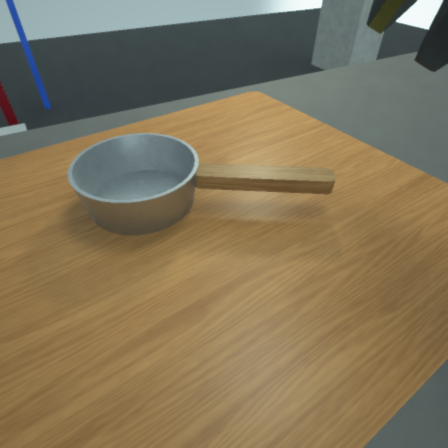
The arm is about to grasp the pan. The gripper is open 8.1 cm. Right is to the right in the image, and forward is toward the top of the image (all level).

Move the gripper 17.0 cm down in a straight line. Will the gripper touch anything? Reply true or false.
true
